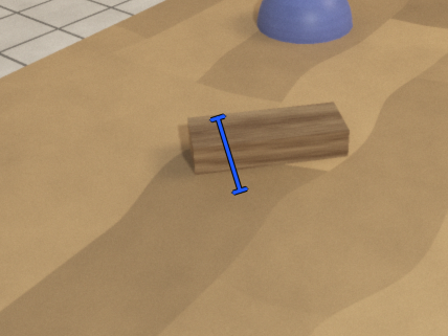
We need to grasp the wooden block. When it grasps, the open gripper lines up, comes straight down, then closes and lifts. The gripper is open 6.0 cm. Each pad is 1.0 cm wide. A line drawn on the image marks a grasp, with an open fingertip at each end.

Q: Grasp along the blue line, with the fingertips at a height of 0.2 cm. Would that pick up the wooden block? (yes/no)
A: yes
